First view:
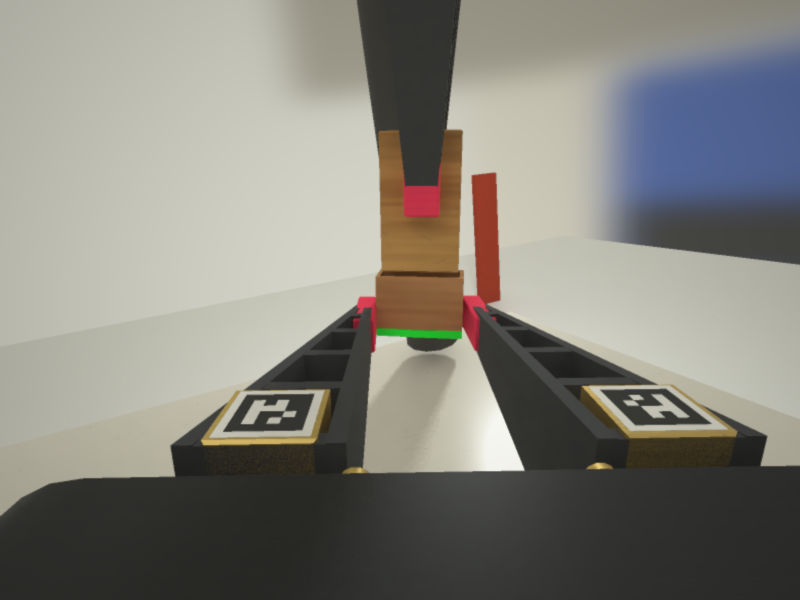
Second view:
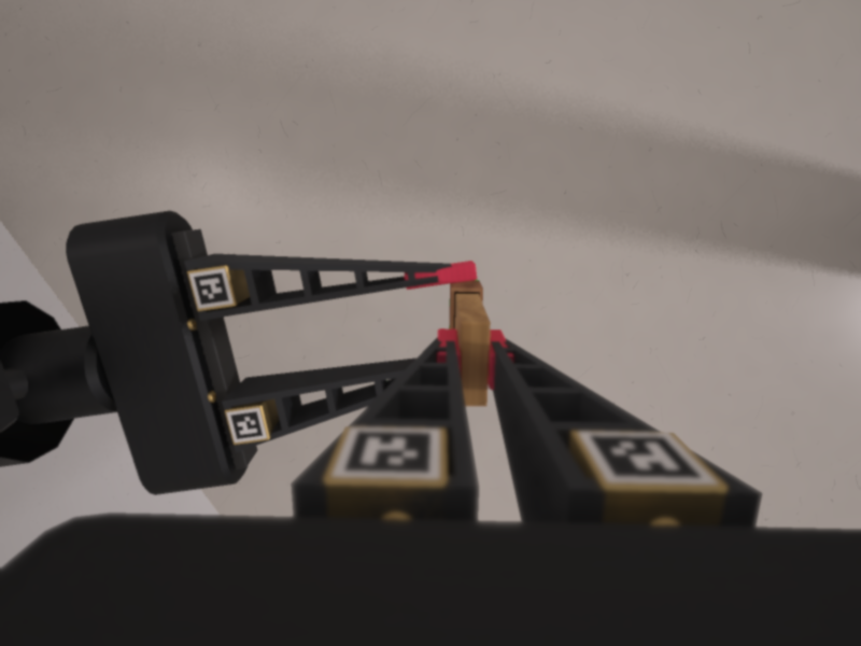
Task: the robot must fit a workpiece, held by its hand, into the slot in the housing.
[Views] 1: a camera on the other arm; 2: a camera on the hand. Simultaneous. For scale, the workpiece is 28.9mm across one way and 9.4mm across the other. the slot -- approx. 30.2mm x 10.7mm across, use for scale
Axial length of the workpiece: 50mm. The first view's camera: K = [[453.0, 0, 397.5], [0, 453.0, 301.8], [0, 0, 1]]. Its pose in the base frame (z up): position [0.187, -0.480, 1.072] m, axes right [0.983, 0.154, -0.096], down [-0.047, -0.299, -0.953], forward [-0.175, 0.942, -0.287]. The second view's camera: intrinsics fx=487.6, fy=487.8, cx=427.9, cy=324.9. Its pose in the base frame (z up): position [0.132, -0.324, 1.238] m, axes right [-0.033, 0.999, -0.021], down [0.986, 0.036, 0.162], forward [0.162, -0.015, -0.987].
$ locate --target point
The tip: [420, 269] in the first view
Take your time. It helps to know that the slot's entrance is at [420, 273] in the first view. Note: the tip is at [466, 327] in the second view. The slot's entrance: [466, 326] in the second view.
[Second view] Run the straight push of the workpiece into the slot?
Yes. It's lined up and straight, so push it straight in.

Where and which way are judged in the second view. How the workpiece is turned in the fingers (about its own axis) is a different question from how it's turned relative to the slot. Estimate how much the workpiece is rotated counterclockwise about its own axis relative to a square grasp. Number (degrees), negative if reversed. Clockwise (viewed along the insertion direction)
0
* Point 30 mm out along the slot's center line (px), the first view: [420, 193]
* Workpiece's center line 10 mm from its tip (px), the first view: [420, 243]
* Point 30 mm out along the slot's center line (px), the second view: [470, 346]
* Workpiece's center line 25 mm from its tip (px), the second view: [469, 344]
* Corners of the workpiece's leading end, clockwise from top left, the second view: [457, 295], [477, 295], [474, 358], [455, 358]
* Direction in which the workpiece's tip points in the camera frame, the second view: [0.02, -0.25, 0.97]
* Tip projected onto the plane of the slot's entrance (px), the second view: [466, 326]
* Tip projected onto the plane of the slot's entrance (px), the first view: [420, 273]
